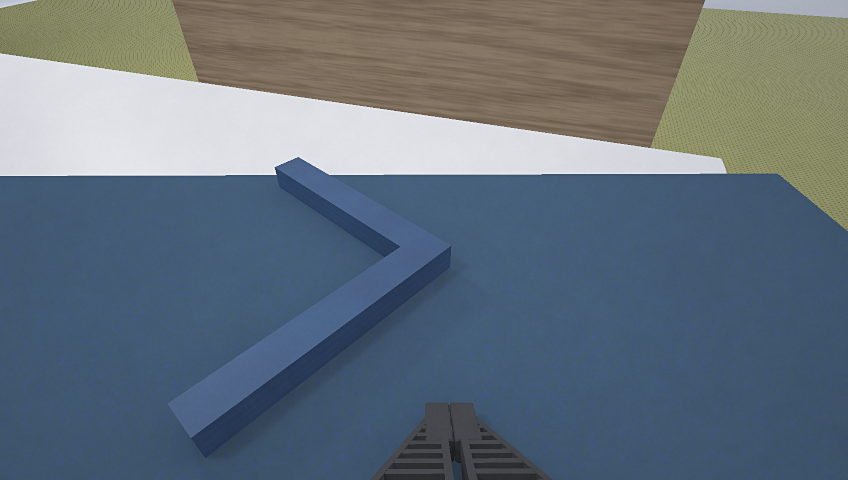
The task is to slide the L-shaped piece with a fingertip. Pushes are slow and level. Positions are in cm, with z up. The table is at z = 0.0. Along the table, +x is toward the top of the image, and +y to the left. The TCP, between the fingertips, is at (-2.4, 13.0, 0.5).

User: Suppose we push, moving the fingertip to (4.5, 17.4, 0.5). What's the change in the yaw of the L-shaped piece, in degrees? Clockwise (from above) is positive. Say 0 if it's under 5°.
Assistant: 0

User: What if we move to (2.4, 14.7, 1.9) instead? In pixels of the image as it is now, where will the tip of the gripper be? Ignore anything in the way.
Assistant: (407, 290)

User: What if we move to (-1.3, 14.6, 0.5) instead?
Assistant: (407, 384)

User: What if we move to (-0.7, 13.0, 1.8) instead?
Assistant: (448, 352)

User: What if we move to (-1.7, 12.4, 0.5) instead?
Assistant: (463, 394)

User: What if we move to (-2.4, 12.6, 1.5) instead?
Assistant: (463, 397)
